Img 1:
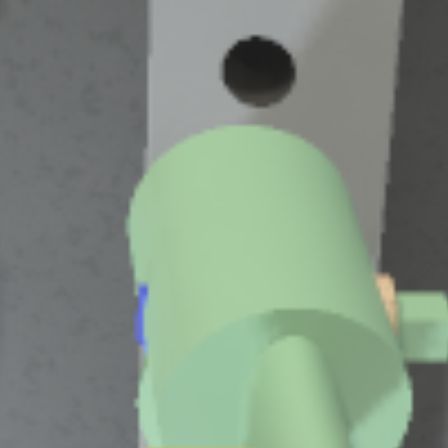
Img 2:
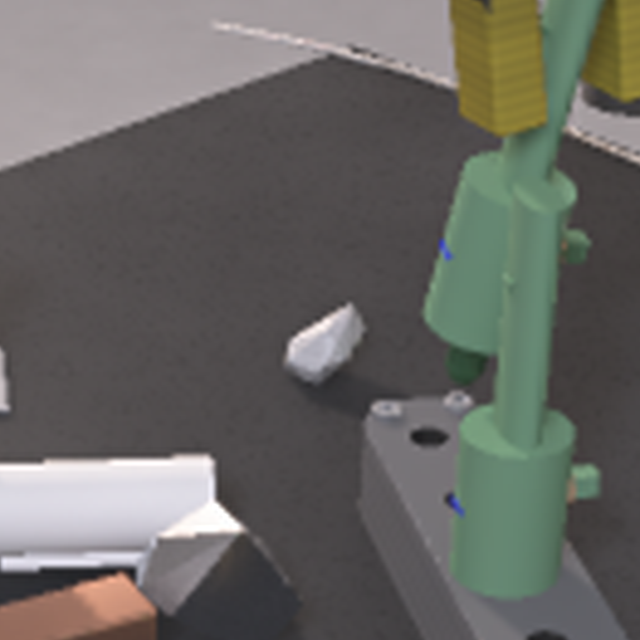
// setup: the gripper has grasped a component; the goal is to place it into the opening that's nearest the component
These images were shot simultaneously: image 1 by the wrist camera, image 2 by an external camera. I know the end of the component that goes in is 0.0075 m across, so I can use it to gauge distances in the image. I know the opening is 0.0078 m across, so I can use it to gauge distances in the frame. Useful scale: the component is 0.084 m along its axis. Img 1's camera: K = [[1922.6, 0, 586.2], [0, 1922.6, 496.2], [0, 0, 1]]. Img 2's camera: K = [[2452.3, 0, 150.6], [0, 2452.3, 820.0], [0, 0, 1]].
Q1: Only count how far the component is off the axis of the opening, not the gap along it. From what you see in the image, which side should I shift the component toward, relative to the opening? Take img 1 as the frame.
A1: The right
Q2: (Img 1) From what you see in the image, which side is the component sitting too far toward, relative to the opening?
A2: The left
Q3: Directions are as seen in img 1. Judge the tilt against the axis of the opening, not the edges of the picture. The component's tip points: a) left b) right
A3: a
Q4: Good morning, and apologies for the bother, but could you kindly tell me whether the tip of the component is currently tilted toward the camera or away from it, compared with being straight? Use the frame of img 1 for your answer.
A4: Toward
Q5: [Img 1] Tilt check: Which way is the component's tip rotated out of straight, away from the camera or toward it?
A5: The tip is rotated 7° toward the camera.
